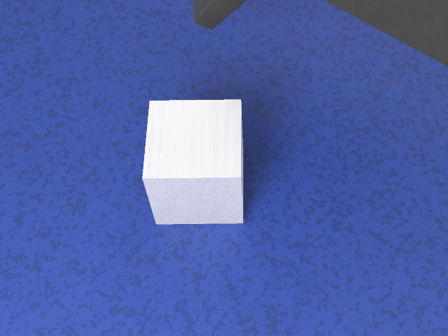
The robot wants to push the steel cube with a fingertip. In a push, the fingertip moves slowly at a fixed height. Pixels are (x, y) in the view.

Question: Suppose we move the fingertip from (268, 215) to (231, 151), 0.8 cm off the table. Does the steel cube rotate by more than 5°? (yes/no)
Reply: yes
